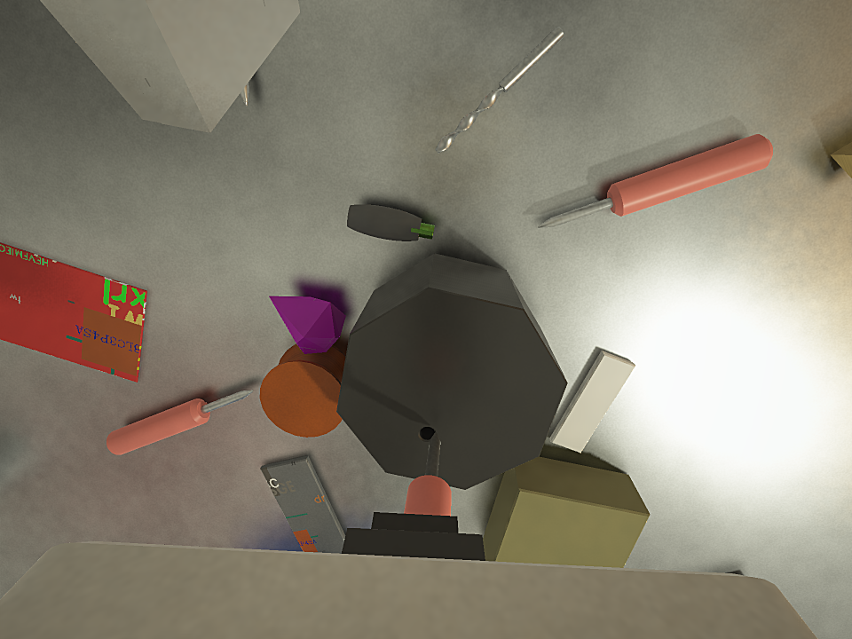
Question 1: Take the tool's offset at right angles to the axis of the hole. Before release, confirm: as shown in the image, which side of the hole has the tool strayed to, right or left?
Right

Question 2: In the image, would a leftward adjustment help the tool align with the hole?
Yes

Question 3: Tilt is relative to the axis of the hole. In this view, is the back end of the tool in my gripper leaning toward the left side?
Yes

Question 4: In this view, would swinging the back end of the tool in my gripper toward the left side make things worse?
Yes

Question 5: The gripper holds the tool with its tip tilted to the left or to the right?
The tip is tilted to the right.

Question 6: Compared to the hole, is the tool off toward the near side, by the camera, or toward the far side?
Toward the near side, 2.6 mm.

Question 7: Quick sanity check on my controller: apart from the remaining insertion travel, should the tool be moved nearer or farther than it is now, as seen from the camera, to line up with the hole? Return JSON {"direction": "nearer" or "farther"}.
{"direction": "farther"}
